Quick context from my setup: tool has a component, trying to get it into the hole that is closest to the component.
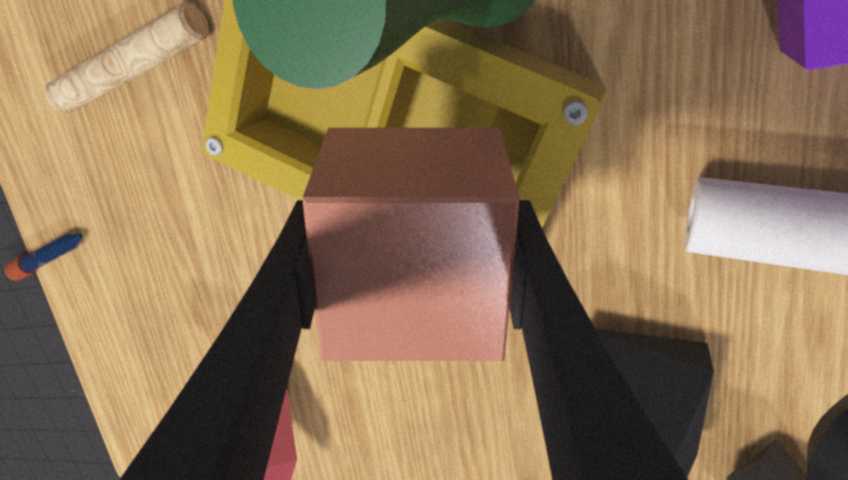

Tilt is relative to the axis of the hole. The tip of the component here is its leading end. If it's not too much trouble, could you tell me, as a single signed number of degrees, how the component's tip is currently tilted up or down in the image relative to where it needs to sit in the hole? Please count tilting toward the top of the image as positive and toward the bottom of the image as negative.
+7.2°

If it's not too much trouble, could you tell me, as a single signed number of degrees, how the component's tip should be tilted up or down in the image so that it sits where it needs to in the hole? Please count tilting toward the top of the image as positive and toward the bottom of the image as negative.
-7.2°

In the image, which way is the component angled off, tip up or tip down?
Tip up

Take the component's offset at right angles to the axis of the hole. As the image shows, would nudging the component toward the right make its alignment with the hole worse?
Yes

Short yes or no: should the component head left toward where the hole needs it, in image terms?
Yes

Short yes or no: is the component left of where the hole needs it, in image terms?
No

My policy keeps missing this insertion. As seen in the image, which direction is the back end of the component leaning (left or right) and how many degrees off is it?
Right, 19.3 degrees

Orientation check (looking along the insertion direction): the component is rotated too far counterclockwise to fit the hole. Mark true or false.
True

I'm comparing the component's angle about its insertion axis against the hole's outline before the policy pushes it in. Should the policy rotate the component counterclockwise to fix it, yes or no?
No.

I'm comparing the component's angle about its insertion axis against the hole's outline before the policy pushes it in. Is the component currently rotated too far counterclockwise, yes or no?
Yes.
